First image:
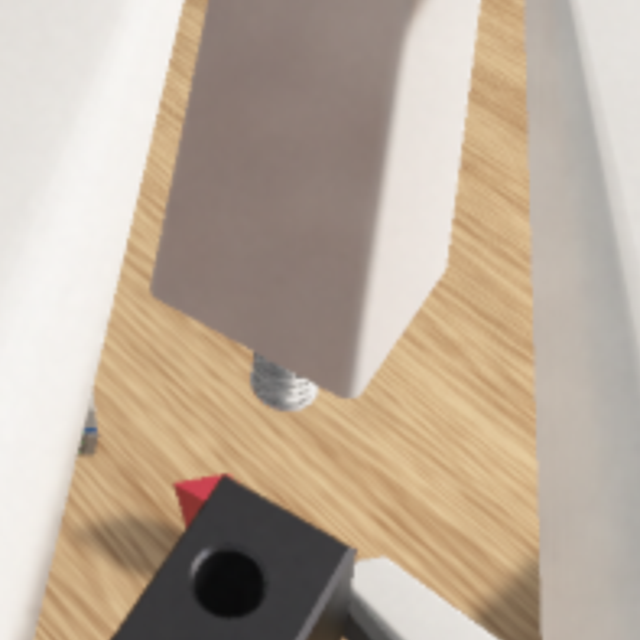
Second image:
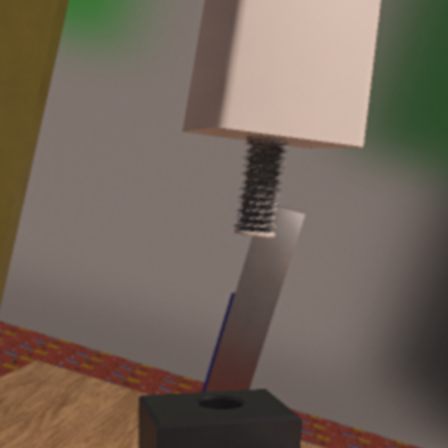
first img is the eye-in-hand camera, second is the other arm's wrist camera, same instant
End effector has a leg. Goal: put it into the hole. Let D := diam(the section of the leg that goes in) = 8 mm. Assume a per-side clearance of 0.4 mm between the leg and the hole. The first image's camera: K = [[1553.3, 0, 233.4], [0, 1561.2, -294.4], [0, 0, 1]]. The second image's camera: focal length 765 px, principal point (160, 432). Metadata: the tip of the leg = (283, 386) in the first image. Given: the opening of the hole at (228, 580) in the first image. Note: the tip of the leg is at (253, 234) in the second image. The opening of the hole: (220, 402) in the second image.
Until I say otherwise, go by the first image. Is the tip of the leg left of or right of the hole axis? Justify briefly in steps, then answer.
Tip at (283, 386), hole at (228, 580)
Gap along the axis ≈ 32.3 mm
Pushed straight in, it lands at (267, 564)
Its miss has a component of 37.0 px right
Scale that way ≈ 8.06 px/mm
Offset = 37.0 / 8.06 = 4.6 mm
=> Right
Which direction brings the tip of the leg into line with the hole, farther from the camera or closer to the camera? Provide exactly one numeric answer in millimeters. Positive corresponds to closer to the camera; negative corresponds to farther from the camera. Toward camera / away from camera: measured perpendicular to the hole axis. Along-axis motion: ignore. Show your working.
The first image: tip at (283, 386), hole at (228, 580)
The second image: tip at (253, 234), hole at (220, 402)
Let g be the gap along the axis, d the offset away from the first image's camera, and s the offset to the right in the first image
s ≈ 4.6 mm
In the first image it looks 19.9 mm out along the axis: 0.55 g + 0.83 d - 0.02 s = 19.9
In the second image it looks 30.5 mm out along the axis: 0.96 g + 0.19 d - 0.21 s = 30.5
Solving: g = 32.2 mm, d = 2.7 mm
=> +2.7
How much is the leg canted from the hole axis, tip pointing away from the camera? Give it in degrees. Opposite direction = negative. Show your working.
If it were straight, the leg would be seen about 39° from end-on
It's seen about 44° from end-on
Its rear end leans 44 - 39 = 5° farther from the camera, so its tip points closer to the camera
=> -5
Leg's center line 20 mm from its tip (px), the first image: (305, 249)
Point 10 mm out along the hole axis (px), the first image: (232, 527)
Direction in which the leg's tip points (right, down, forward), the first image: [-0.11, 0.92, 0.38]
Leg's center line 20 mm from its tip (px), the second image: (270, 116)
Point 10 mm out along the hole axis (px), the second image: (222, 352)
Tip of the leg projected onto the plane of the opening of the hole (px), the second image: (246, 405)
